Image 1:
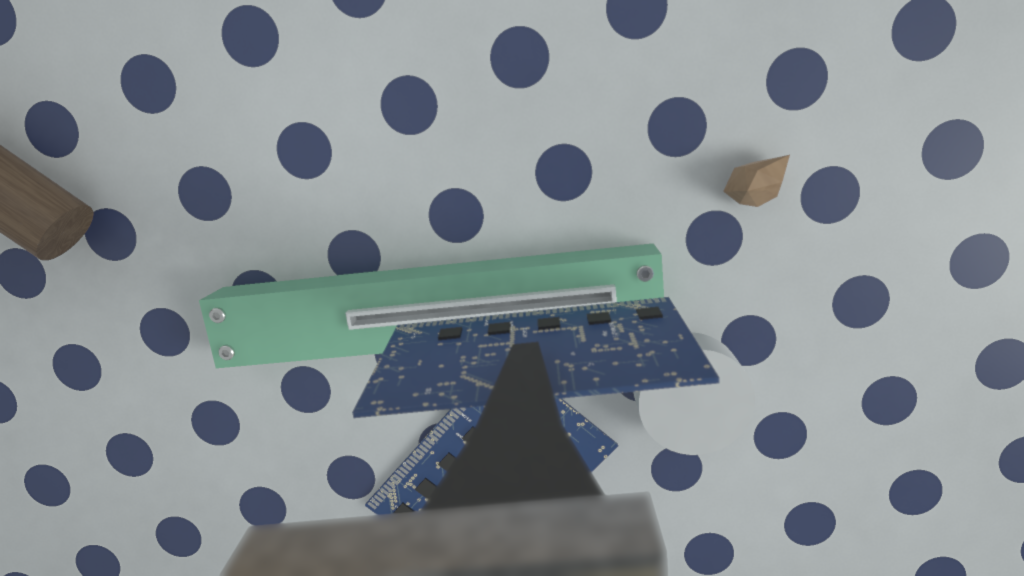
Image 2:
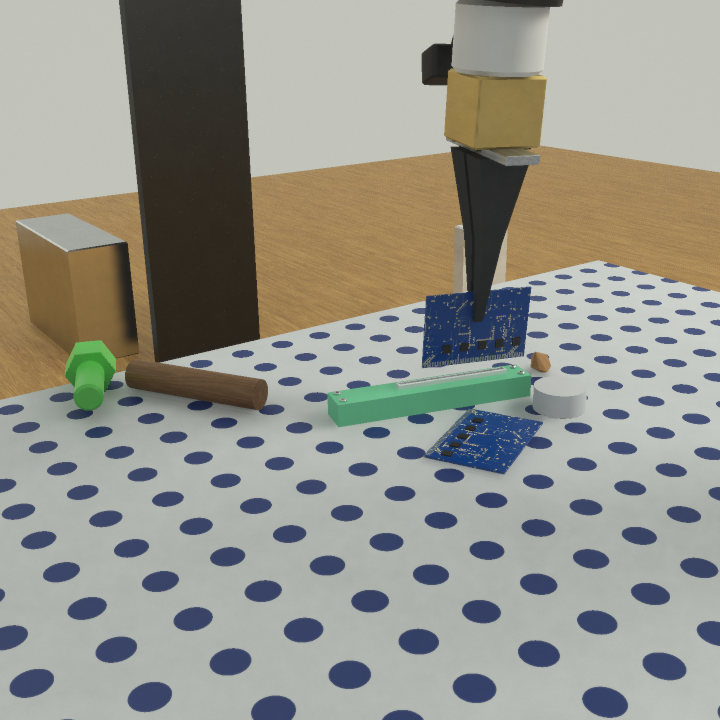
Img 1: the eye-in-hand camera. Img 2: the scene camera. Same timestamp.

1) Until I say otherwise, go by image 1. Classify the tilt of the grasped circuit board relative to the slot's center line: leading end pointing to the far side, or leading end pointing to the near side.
near side
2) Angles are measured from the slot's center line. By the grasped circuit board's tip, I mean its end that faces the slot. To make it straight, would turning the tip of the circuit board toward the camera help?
No
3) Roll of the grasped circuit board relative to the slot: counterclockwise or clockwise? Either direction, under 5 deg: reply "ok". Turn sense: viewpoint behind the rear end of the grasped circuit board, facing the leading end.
ok
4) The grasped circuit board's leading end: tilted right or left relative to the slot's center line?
left
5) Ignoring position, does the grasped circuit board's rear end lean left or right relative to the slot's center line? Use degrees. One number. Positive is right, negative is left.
3
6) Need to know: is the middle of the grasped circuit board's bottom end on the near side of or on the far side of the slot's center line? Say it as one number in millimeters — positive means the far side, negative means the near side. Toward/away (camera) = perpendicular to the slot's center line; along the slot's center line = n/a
-5.2
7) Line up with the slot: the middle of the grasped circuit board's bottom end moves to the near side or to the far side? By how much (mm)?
5.2 mm to the far side
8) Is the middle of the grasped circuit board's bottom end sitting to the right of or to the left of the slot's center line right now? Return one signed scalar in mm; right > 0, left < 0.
16.0
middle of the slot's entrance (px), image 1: (479, 309)
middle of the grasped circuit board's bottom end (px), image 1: (531, 313)
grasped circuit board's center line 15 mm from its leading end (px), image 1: (531, 331)
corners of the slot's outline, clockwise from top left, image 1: (351, 316), (610, 291), (611, 301), (352, 325)
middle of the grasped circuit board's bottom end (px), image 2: (473, 361)
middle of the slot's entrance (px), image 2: (452, 375)
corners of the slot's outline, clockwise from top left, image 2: (398, 383), (501, 367), (503, 368), (400, 384)
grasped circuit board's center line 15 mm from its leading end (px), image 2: (475, 342)
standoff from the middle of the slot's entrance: 8.6 mm
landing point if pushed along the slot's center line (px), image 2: (473, 372)
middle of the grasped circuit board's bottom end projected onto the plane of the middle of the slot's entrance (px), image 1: (532, 304)
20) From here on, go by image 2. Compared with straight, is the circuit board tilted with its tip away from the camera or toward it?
It's tilted with its tip away from the camera.
